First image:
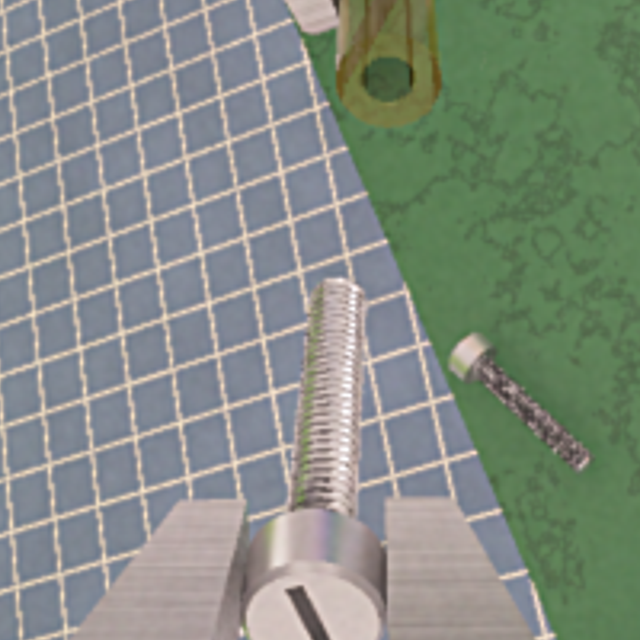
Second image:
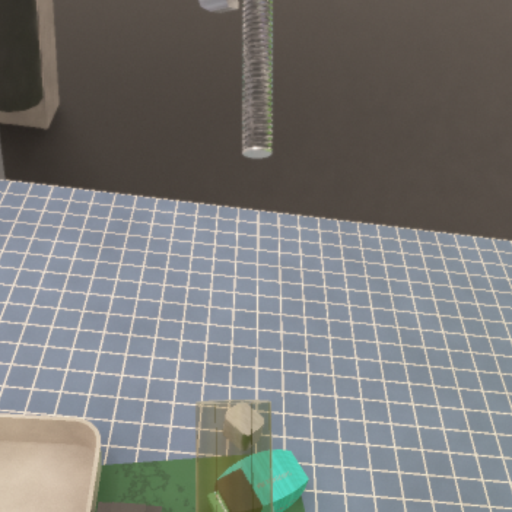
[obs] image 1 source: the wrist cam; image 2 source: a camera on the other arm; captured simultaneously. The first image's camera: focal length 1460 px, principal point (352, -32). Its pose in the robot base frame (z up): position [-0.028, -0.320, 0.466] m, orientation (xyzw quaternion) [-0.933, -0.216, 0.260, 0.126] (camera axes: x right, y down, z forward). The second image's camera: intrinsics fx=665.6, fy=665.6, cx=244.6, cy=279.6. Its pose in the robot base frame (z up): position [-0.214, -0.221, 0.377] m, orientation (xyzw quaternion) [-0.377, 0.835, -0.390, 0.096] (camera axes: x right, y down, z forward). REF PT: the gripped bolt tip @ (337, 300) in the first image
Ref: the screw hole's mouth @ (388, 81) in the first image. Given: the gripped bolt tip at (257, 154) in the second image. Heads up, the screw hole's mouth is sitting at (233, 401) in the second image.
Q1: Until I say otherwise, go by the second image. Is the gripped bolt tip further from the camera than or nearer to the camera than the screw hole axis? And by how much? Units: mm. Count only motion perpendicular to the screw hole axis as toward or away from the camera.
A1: 2.3 mm nearer
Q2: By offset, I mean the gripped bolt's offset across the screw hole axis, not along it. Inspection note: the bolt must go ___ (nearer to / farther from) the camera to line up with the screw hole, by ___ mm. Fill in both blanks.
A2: Farther from, 2.3 mm
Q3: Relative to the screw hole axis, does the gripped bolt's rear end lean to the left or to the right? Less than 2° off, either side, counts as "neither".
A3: neither
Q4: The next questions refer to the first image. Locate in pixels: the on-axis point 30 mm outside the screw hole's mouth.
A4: (389, 171)
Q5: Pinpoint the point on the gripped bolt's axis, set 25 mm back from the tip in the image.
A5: (328, 426)
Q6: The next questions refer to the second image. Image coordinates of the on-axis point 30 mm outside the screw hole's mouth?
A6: (231, 281)
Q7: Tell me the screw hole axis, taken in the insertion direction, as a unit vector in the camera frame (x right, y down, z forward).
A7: [0.02, 0.99, -0.13]
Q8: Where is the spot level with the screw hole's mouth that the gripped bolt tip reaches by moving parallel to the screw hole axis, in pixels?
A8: (261, 401)
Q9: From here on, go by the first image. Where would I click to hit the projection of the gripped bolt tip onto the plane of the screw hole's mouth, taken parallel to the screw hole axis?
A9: (346, 83)
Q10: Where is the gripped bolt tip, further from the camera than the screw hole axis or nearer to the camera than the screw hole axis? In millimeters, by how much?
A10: 0.6 mm further
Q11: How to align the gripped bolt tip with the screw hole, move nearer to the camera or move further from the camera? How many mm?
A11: 0.6 mm nearer
